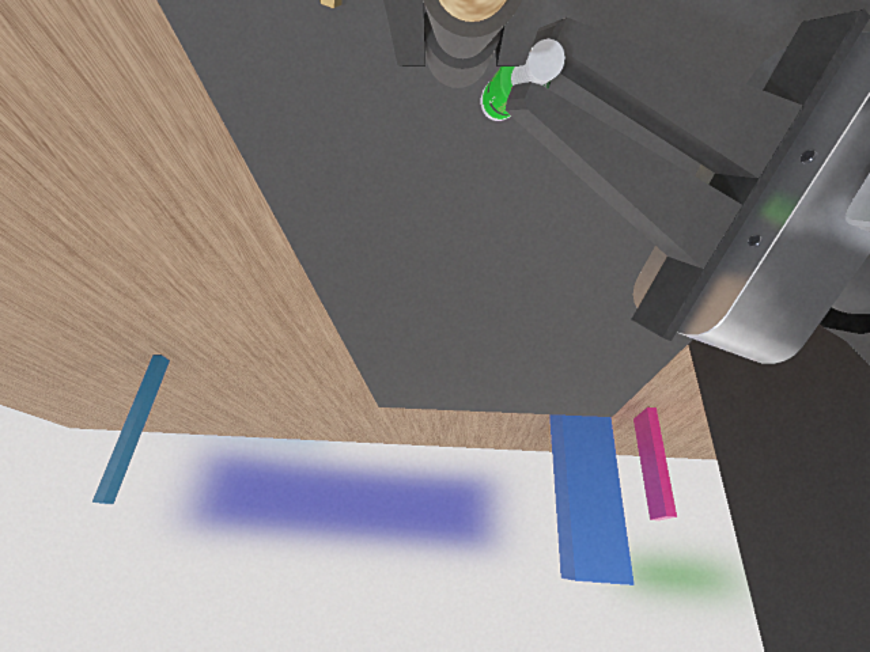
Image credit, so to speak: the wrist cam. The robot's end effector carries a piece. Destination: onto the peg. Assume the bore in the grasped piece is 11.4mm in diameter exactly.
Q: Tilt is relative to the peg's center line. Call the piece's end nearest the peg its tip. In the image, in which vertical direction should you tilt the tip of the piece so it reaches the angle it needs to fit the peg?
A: Up
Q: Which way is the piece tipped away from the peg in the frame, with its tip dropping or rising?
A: dropping
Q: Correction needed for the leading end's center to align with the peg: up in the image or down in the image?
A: Down
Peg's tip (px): (546, 60)
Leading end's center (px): (458, 51)
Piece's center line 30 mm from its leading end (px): (465, 11)
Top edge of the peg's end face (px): (548, 38)
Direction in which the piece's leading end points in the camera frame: [-0.01, -0.31, 0.95]
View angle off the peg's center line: 16°
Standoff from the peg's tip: 3 mm
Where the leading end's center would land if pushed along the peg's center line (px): (457, 53)
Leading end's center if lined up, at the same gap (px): (548, 58)
